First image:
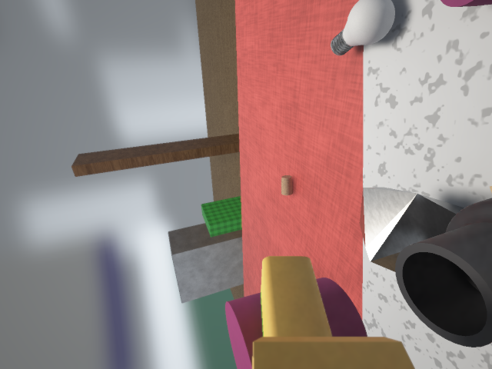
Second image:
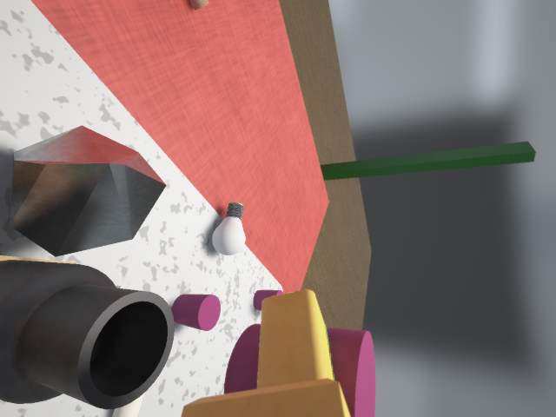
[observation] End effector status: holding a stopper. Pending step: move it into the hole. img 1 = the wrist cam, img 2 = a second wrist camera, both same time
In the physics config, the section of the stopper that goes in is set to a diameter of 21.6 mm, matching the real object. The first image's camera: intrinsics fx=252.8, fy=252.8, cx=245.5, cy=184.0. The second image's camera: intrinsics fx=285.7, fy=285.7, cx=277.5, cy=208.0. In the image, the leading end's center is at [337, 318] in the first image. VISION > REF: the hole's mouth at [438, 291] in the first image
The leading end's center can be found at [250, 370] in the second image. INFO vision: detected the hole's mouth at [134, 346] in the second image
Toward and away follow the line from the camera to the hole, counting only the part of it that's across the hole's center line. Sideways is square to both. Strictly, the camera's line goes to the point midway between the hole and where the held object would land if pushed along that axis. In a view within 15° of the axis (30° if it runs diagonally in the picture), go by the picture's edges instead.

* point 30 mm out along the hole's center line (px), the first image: [351, 329]
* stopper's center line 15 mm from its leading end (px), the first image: [282, 341]
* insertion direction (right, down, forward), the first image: [0.94, -0.18, 0.30]
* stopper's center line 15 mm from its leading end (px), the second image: [315, 386]
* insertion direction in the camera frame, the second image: [-0.90, 0.04, 0.44]
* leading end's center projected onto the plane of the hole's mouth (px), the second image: [145, 345]
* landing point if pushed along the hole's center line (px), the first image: [435, 278]
